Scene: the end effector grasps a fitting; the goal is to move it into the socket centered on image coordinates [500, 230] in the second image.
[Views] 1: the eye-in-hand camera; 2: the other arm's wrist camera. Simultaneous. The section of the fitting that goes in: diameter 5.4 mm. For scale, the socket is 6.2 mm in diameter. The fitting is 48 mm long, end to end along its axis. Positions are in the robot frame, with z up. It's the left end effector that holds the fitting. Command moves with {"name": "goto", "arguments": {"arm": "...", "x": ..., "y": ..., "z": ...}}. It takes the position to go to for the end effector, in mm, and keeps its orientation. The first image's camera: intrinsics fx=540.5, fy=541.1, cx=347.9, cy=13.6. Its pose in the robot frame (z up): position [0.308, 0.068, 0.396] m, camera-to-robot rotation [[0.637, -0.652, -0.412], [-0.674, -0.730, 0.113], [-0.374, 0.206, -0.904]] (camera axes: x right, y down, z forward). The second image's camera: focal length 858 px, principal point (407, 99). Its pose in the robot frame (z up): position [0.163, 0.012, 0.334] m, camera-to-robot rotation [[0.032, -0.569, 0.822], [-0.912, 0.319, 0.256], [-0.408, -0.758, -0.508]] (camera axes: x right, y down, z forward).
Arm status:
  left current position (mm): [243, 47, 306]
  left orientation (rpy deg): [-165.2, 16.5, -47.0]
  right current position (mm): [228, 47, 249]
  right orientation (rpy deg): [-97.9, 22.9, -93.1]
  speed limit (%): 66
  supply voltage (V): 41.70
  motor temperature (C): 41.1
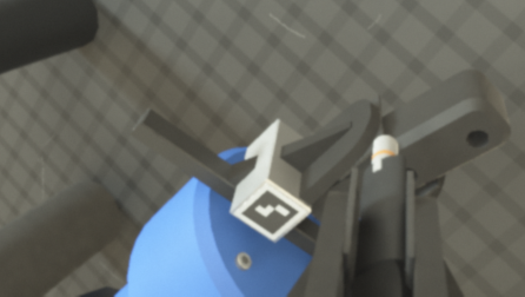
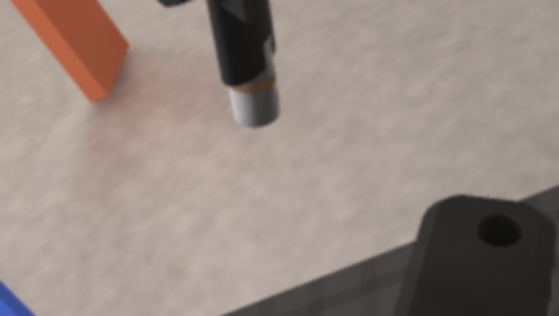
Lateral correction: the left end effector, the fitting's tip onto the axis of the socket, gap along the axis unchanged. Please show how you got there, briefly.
Now at [243, 47, 306]
Move by [4, -27, -11]
x: 243 + 4 = 247
y: 47 - 27 = 20
z: 306 - 11 = 295
So: {"name": "goto", "arguments": {"arm": "left", "x": 247, "y": 20, "z": 295}}
